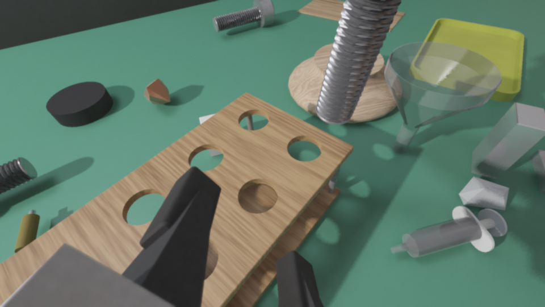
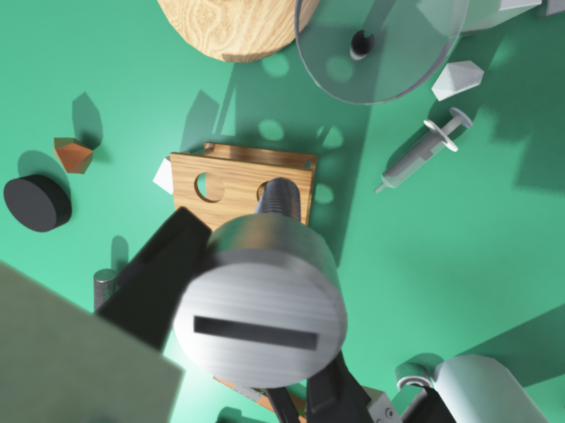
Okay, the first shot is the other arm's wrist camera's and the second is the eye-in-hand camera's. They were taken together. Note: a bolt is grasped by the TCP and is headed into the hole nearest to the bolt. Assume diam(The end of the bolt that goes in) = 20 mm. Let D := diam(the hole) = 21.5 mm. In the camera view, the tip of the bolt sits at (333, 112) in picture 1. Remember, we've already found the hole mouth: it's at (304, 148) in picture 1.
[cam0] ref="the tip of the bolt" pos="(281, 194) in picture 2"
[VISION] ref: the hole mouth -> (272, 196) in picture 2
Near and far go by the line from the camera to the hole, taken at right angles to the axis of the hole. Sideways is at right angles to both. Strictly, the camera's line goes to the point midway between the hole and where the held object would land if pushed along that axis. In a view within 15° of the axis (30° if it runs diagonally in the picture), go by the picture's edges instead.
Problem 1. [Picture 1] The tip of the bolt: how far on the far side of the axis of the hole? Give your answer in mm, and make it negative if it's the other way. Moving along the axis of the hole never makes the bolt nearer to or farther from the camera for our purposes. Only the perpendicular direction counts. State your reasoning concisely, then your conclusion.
Picture 1: tip at (333, 112), hole at (304, 148)
Picture 2: tip at (281, 194), hole at (272, 196)
Let g be the gap along the axis, d the offset away from picture 1's camera, and s the offset to the right in picture 1
s ≈ 13.6 mm
In picture 1 it looks 20.3 mm out along the axis: 0.67 g + 0.74 d - 0.05 s = 20.3
In picture 2 it looks -3.3 mm out along the axis: 0.39 g - 0.53 d - 0.75 s = -3.3
Solving: g = 25.2 mm, d = 5.5 mm
So: +5.5
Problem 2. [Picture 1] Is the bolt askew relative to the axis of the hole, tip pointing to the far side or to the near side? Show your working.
Tip at (333, 112)
50 mm back along its center line: (366, 17)
If it were straight, that would be at (351, 13)
The difference has a component of 2.1 px to the near side
At about 1.04 px/mm, that's 2.1 / 1.04 = 2.0 mm
Its tail end leans asin(2.0 / 50) = 2° that way, so its tip points to the far side
So: Far side
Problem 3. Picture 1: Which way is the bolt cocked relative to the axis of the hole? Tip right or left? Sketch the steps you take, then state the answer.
Tip at (333, 112)
50 mm back along its center line: (366, 17)
If it were straight, that would be at (351, 13)
The difference has a component of 14.9 px right
At about 2.68 px/mm, that's 14.9 / 2.68 = 5.6 mm
Its tail end leans asin(5.6 / 50) = 6° that way, so its tip points left
So: Left
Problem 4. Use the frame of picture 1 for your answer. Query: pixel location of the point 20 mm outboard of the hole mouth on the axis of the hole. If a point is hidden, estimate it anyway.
(306, 123)
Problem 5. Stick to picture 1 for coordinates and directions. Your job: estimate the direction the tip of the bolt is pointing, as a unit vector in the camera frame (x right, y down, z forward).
[-0.06, 0.60, 0.80]
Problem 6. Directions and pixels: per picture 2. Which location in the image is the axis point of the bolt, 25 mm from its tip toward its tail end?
(278, 213)
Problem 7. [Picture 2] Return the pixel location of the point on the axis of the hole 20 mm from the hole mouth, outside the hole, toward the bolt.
(265, 208)
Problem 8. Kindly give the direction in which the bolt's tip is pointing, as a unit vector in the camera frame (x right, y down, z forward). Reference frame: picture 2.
[0.05, -0.38, 0.92]
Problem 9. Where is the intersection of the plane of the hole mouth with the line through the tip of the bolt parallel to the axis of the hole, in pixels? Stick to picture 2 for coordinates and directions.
(288, 181)
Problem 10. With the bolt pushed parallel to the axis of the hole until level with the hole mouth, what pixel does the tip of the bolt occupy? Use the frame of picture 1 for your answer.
(327, 144)
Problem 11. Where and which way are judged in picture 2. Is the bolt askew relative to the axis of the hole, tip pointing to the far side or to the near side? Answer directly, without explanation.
Far side
